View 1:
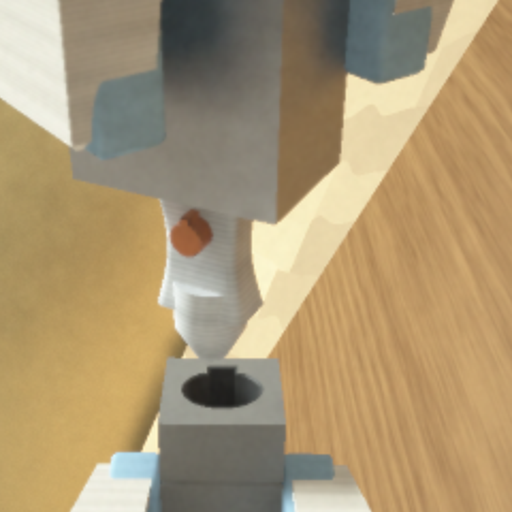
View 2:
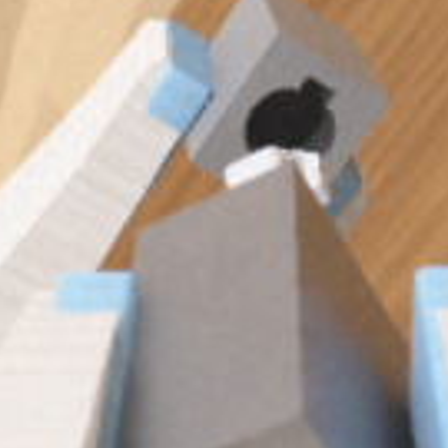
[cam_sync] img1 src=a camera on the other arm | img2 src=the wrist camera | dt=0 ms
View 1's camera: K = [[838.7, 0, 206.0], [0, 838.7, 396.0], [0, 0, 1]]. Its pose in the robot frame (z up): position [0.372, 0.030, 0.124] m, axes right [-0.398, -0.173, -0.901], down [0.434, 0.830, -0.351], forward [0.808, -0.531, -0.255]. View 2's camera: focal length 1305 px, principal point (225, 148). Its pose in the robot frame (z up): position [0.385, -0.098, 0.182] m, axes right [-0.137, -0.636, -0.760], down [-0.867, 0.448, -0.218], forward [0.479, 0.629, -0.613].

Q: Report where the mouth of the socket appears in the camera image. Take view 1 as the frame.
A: (222, 388)

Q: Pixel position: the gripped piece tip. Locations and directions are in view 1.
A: (211, 350)

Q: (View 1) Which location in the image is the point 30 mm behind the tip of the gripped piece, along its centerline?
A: (205, 62)

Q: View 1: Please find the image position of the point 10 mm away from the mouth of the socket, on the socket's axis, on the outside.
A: (222, 306)

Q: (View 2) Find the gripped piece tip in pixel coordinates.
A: (274, 165)

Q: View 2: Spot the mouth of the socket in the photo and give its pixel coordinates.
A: (290, 131)

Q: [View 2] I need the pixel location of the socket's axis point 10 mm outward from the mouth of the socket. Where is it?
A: (303, 168)

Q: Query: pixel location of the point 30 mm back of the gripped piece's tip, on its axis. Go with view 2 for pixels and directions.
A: (276, 363)

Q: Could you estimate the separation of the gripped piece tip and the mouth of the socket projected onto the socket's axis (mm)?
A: 6 mm

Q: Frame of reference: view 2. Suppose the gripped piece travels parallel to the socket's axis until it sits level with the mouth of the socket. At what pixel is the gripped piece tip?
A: (268, 143)

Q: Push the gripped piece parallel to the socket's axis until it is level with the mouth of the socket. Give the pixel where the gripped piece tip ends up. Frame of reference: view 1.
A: (211, 398)

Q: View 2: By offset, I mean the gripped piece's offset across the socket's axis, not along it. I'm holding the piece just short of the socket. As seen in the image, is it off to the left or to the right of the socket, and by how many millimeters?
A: To the left, 2 mm

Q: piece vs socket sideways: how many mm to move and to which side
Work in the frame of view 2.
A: 2 mm, right

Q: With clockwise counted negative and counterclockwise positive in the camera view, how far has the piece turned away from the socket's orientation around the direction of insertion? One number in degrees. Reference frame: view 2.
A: -28°

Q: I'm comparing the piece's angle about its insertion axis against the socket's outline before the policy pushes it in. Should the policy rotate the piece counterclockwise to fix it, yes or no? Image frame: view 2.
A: Yes.

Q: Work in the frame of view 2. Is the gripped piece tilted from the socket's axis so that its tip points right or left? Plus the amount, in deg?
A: Right, 8 deg

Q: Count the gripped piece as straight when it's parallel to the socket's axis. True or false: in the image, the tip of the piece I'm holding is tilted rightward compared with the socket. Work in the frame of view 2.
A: True

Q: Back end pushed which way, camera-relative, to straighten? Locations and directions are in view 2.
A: Toward the camera.

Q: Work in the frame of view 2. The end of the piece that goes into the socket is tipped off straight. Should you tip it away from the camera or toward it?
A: away

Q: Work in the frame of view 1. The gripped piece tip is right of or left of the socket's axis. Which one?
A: Left

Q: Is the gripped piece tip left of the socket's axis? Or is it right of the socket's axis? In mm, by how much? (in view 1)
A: Left, 1 mm

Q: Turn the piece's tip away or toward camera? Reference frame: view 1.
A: toward

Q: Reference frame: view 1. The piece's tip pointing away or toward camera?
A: away
